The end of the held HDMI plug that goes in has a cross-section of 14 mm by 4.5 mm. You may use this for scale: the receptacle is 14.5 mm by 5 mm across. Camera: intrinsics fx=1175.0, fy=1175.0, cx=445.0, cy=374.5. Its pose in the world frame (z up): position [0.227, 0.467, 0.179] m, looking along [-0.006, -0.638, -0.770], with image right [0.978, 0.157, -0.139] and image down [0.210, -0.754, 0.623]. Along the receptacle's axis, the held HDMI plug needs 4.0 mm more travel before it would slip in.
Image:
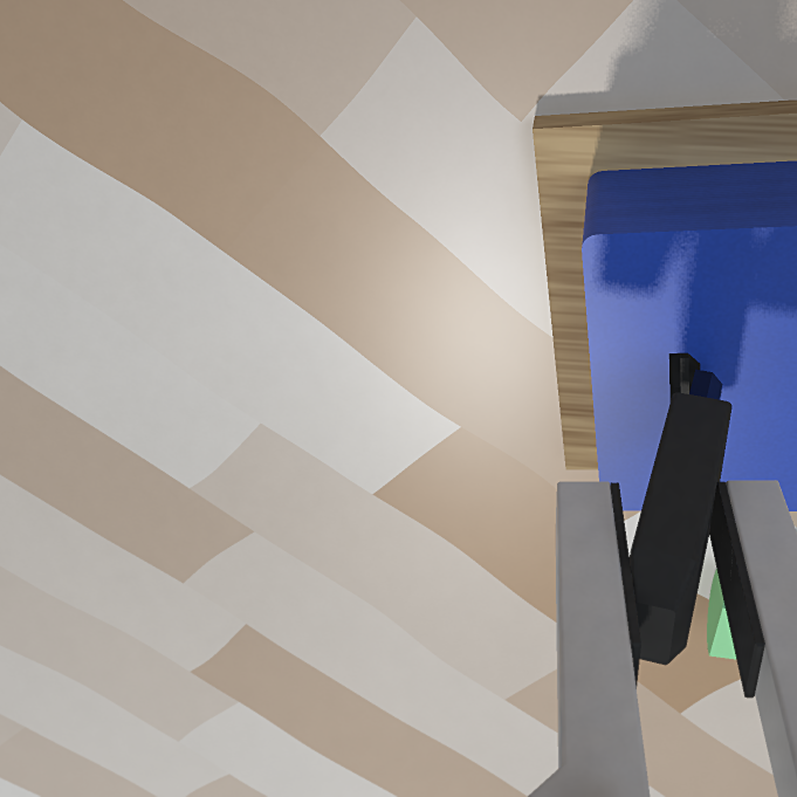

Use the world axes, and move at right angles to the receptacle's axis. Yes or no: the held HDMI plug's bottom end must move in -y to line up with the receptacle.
yes
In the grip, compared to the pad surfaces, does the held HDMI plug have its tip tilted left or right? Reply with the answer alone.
right
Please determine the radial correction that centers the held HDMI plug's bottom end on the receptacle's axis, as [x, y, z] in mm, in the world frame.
[-3.1, -0.8, 0.0]
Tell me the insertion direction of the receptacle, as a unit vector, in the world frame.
[0.00, 0.00, -1.00]
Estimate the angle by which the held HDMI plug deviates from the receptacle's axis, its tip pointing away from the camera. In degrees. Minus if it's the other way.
-1
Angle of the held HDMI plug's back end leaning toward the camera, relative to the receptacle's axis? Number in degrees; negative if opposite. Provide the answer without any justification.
-1
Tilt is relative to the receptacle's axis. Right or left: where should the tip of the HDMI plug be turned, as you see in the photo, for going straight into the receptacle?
left
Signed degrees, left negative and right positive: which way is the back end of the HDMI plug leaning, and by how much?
-10°
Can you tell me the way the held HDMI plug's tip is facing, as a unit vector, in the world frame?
[0.17, 0.07, -0.98]
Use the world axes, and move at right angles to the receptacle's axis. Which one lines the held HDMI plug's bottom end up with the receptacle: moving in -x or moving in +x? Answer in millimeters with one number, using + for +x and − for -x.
-3.1
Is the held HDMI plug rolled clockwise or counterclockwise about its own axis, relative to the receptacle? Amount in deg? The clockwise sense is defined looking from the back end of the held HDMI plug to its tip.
clockwise, 6°
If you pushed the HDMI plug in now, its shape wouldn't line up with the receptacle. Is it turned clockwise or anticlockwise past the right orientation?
It's turned clockwise past it.
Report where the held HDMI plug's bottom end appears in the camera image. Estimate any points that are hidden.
(705, 403)
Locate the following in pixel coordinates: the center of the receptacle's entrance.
(685, 387)
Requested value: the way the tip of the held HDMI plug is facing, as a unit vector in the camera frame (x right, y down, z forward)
[0.31, -0.63, 0.71]
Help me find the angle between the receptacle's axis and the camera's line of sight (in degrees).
39°
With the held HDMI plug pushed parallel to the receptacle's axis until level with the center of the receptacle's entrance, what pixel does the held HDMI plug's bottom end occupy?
(704, 387)
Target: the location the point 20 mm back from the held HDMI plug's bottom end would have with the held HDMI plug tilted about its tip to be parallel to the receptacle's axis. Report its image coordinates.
(709, 488)
